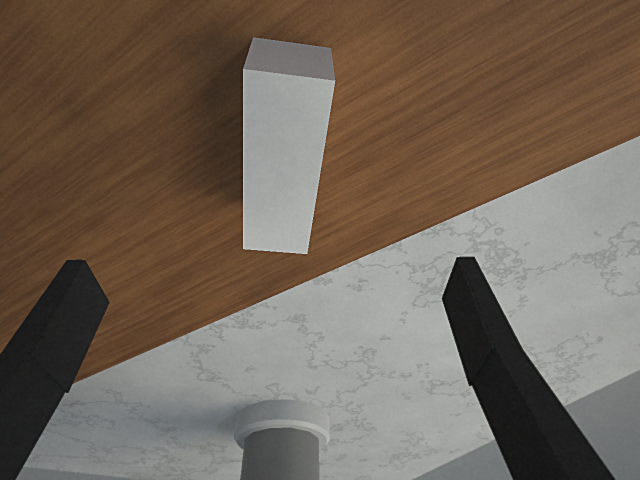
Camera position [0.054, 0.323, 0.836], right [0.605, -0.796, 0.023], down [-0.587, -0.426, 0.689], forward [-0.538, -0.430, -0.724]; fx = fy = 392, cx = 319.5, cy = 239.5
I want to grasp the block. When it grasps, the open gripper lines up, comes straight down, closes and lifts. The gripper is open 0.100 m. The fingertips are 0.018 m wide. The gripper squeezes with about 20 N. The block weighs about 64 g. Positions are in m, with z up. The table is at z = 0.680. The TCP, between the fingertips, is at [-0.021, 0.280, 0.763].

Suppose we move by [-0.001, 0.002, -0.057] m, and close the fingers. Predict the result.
It's held firmly, and lifts cleanly.

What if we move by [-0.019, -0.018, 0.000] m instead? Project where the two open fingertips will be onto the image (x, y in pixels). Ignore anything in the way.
[136, 332] and [438, 328]

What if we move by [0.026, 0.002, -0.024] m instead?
[150, 168] and [492, 167]
